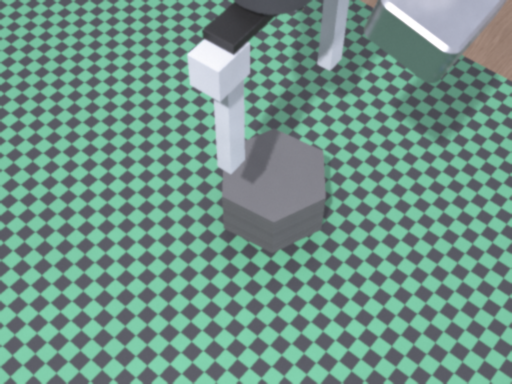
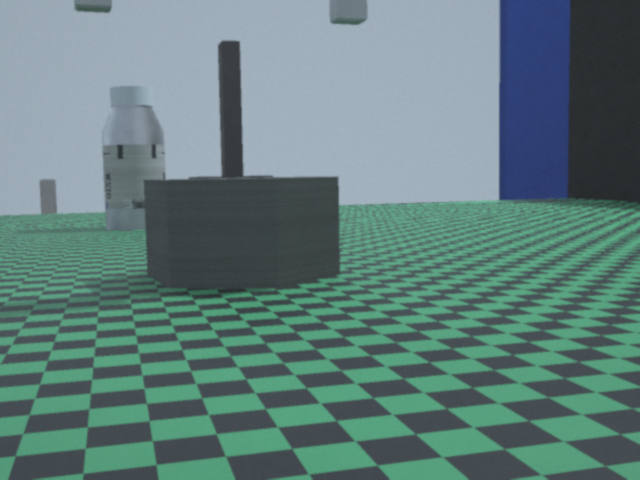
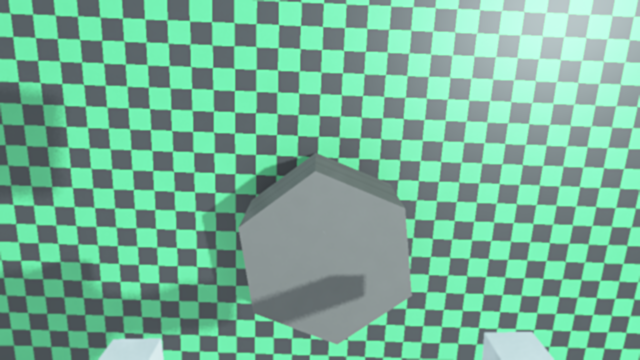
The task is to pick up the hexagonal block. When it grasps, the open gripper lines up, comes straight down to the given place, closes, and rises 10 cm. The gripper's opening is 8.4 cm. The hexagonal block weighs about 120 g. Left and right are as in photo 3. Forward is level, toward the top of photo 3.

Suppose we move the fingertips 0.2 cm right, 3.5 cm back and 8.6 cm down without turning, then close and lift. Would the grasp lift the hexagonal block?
No.
